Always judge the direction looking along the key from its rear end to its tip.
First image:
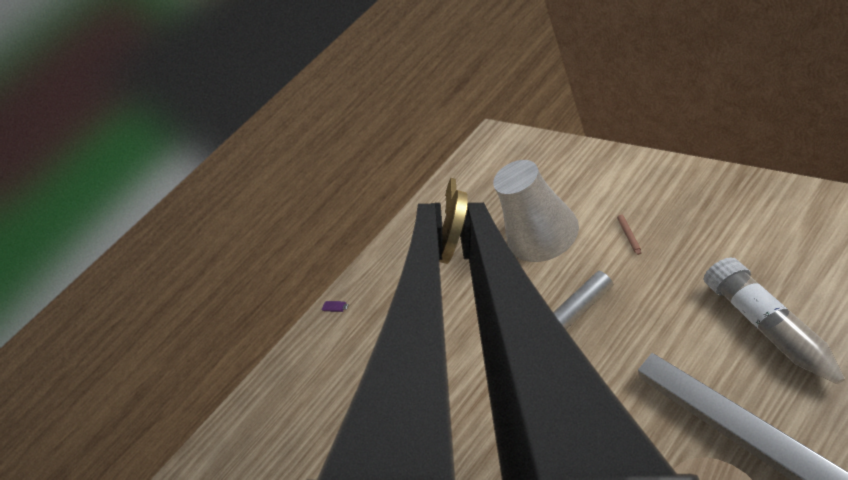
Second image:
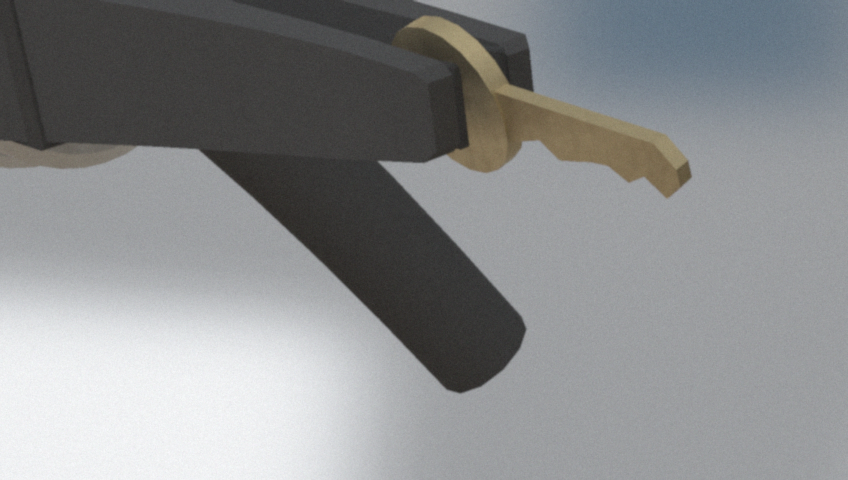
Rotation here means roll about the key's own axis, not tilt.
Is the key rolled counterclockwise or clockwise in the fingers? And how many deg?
17° clockwise
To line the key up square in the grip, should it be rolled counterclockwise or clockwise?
Counterclockwise
